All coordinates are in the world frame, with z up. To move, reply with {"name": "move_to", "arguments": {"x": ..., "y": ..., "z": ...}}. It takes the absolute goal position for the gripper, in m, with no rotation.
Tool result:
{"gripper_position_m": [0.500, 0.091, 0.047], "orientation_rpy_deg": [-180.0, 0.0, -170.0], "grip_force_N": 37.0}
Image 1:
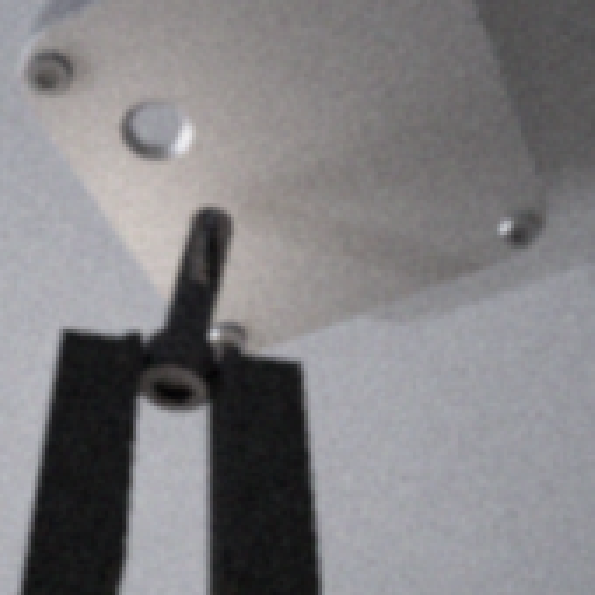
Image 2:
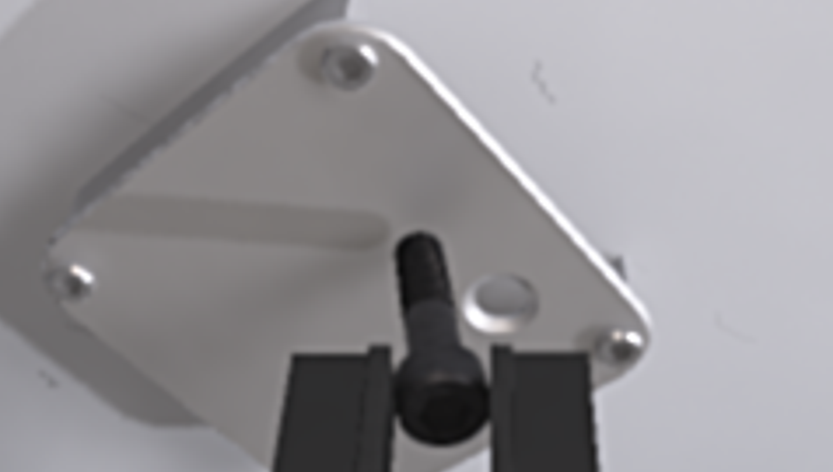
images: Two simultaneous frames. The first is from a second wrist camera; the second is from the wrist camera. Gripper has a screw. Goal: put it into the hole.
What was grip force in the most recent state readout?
37.0 N
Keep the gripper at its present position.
{"name": "move_to", "arguments": {"x": 0.500, "y": 0.091, "z": 0.047}}
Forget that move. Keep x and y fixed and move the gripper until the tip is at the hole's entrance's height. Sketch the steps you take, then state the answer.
Now at [0.500, 0.091, 0.047]
Move by [0.000, 0.000, -0.004]
x: 0.500 + 0.000 = 0.500
y: 0.091 + 0.000 = 0.091
z: 0.047 - 0.004 = 0.043
Final answer: {"name": "move_to", "arguments": {"x": 0.500, "y": 0.091, "z": 0.043}}
